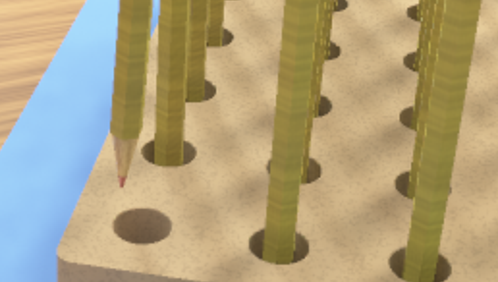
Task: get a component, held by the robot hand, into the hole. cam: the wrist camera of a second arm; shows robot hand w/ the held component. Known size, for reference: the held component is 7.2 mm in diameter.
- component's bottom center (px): (121, 187)
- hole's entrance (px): (142, 225)
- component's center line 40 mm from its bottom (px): (134, 28)
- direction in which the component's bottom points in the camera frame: [-0.09, 0.84, 0.53]
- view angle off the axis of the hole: 53°
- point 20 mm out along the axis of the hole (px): (144, 146)
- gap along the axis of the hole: 4.2 mm
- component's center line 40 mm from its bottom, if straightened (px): (124, 22)
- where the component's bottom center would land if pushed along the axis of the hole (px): (121, 203)

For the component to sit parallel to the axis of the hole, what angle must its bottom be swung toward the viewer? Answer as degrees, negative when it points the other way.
+3

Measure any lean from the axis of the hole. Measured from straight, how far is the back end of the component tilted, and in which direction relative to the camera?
3°, toward the camera

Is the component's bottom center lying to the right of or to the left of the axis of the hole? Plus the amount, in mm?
left, 4.6 mm

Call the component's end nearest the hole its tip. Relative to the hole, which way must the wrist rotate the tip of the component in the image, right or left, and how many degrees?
Right, 3 degrees

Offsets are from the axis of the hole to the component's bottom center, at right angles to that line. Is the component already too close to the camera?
No

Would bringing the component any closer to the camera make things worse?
No
